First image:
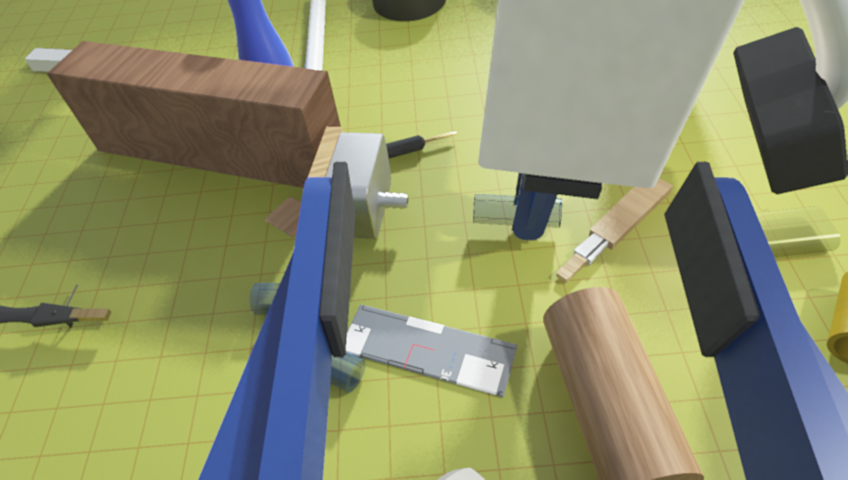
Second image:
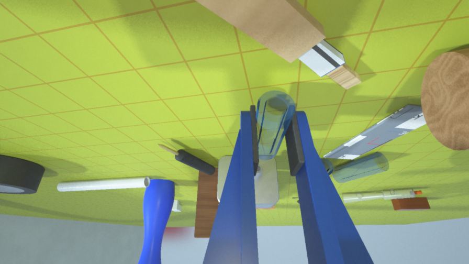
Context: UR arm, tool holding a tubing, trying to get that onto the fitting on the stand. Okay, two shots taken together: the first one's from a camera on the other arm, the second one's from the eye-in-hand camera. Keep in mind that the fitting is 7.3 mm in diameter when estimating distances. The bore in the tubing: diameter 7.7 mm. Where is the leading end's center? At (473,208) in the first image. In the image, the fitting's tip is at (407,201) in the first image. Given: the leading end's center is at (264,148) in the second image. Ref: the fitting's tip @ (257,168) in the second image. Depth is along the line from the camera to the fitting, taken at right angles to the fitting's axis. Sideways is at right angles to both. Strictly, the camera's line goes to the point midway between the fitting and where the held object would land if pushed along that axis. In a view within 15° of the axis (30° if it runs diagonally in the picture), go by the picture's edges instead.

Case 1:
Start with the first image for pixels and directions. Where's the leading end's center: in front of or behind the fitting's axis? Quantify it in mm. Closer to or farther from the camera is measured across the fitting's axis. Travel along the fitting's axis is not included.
0.7 mm behind
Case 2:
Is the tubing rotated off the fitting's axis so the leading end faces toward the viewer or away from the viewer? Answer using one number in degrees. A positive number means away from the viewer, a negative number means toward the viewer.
-1
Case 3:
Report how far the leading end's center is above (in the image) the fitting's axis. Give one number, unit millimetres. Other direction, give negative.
-1.6
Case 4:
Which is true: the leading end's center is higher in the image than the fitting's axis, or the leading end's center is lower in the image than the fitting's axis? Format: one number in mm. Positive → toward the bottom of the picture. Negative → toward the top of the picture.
+1.6
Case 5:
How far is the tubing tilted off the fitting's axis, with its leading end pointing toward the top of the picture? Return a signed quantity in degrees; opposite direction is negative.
0
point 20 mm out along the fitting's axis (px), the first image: (452,203)
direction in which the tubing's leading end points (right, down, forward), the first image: [-0.99, -0.06, 0.14]
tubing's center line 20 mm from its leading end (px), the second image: (269,128)
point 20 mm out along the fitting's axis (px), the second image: (261,157)
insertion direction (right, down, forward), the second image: [0.00, 0.44, 0.90]
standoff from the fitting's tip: 29.3 mm
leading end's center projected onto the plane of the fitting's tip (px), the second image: (258,165)
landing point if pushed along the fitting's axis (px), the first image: (407,204)
